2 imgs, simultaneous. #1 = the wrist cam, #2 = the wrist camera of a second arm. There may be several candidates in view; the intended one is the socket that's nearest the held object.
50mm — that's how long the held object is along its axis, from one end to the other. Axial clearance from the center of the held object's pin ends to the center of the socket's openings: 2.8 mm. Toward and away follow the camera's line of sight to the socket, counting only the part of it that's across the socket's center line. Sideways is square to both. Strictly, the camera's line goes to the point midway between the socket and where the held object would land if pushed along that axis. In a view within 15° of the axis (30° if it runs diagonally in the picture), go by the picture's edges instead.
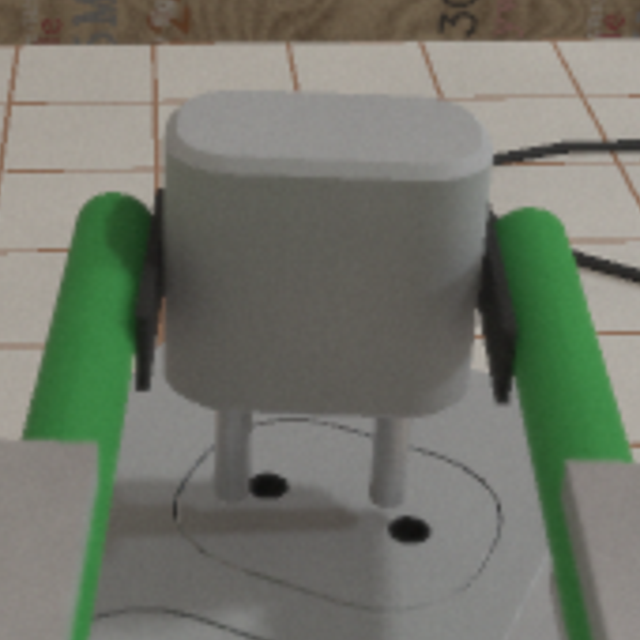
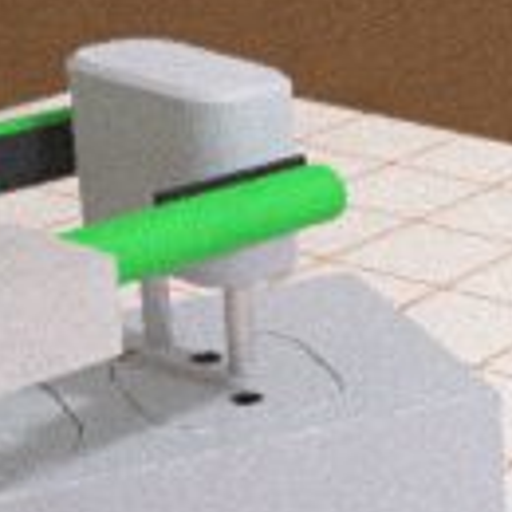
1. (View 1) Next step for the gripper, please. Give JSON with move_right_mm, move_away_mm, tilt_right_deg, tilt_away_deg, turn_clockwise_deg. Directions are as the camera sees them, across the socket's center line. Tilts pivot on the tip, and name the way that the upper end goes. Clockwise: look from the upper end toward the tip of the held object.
{"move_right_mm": 3.6, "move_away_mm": 1.8, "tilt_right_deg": -1, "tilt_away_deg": -2, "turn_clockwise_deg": 24}
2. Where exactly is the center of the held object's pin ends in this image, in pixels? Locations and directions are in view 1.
x=308, y=497
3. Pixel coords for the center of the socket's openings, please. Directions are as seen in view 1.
x=337, y=507
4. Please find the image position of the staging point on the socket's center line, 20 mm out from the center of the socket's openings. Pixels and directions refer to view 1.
x=344, y=374
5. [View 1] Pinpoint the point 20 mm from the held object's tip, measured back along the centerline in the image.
x=316, y=359
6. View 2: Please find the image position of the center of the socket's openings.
x=226, y=377
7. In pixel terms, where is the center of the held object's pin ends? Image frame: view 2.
x=200, y=360
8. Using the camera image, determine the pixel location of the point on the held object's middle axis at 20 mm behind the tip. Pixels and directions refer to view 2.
x=192, y=246
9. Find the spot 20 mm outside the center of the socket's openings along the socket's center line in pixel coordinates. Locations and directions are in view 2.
x=214, y=265
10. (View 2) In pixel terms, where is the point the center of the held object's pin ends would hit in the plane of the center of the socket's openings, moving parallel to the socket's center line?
x=202, y=375
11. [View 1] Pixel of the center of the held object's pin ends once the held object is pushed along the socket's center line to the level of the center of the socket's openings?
x=308, y=515
